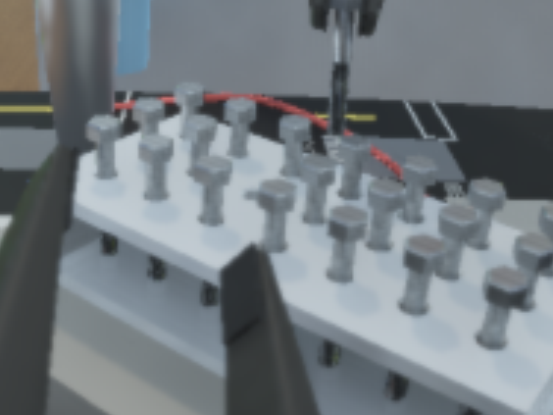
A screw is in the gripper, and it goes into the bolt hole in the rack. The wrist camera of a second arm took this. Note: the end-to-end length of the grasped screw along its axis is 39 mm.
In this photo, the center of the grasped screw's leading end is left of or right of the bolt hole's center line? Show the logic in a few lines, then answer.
Tip at (335, 133), bolt hole at (254, 194)
Gap along the axis ≈ 7.6 mm
Pushed straight in, it lands at (332, 159)
Its miss has a component of 75.4 px right
Scale that way ≈ 3.85 px/mm
Offset = 75.4 / 3.85 = 19.6 mm
Answer: Right

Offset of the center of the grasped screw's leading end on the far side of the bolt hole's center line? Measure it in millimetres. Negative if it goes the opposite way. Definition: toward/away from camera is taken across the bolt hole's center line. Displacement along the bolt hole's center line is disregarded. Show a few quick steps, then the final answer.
Tip at (335, 133), bolt hole at (254, 194)
Gap along the axis ≈ 7.6 mm
Pushed straight in, it lands at (332, 159)
Its miss has a component of 41.1 px farther from the camera
Scale that way ≈ 1.71 px/mm
Offset = 41.1 / 1.71 = 24.0 mm
Answer: +24.0
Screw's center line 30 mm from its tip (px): (344, 23)
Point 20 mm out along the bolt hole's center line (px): (258, 119)
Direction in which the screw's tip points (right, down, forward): [0.00, 0.90, 0.44]
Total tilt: 3°
